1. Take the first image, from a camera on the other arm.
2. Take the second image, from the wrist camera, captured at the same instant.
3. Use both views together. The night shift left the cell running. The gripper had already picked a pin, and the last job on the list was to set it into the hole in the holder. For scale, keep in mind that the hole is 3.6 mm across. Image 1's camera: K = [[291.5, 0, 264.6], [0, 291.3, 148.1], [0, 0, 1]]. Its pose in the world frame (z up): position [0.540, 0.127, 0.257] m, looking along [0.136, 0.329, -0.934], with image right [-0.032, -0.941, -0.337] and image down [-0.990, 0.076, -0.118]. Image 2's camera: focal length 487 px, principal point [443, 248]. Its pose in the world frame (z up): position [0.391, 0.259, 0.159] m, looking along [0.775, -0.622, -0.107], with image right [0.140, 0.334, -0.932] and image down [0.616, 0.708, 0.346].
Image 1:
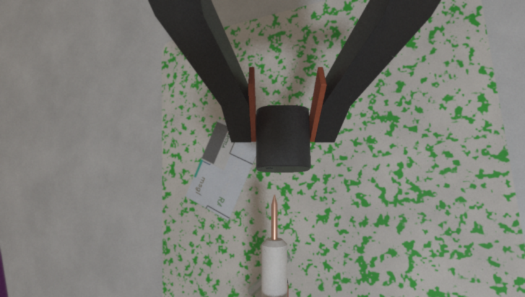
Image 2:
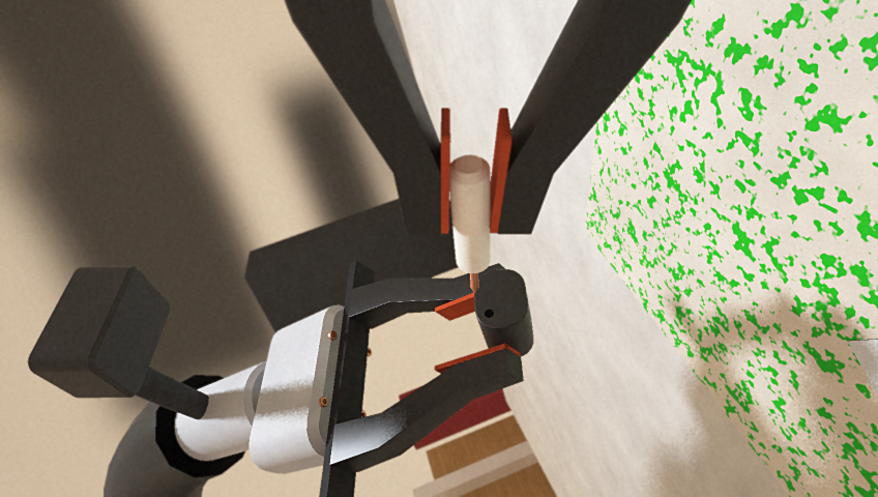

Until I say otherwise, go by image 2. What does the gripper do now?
Tilt the pin's rear end 8° left and 2° away from the camera, pivoting on its tip. Move the pin 2.5 mm right and 2.7 mm towards the camera. Then slide it straight in.
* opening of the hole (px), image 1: [269, 168]
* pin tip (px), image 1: [274, 194]
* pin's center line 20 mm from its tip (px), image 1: [274, 241]
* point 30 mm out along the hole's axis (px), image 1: [269, 237]
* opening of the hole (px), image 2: [489, 313]
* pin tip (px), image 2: [475, 293]
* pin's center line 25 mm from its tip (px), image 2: [473, 252]
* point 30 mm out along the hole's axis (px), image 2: [474, 269]
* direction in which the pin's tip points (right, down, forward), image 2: [0.08, 0.59, 0.80]
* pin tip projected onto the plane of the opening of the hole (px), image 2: [480, 309]
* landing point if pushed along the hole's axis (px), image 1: [274, 167]
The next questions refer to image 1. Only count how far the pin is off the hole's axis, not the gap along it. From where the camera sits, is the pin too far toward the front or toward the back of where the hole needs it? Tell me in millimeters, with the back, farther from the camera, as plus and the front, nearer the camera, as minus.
-3.0 mm
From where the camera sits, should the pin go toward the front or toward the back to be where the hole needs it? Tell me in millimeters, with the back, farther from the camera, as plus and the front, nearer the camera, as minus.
+3.0 mm
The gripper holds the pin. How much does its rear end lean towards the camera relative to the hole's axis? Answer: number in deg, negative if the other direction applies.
-9
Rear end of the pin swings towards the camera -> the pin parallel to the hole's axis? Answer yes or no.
yes
